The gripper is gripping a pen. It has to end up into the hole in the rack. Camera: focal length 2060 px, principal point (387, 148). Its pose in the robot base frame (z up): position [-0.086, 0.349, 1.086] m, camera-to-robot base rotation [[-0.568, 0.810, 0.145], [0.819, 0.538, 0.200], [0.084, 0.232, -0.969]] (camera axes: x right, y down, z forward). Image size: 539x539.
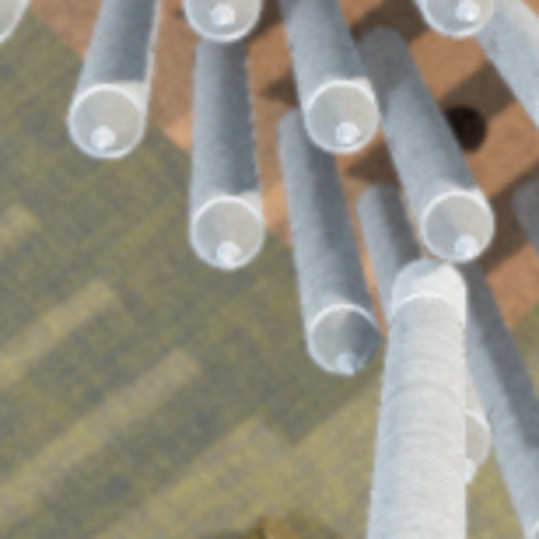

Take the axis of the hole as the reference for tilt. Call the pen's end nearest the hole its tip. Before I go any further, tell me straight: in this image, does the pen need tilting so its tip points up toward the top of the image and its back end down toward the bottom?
No
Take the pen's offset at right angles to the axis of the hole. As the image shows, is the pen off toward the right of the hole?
No
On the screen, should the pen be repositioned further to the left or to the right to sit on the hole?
It should be repositioned further to the right.
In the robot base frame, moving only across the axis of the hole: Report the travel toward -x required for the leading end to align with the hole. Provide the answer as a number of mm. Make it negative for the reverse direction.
4.6
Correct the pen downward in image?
Yes
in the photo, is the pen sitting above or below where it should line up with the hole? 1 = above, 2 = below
1
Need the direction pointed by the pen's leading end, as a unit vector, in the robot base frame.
[-0.09, 0.08, -0.99]
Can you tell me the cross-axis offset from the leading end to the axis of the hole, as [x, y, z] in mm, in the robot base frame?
[-4.6, 13.8, 0.0]
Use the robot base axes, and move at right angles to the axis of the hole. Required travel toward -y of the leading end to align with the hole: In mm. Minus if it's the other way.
-13.8
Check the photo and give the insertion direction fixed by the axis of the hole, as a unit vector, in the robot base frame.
[0.00, 0.00, -1.00]
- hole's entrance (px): (461, 130)
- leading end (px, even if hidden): (429, 290)
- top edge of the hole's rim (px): (461, 104)
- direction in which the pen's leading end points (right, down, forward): [0.04, -0.26, 0.96]
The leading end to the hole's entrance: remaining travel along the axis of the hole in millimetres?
Can't tell exactly from nearly end-on: probably 65 to 96 mm. A look from the side would settle it.
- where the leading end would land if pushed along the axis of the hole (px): (364, 104)
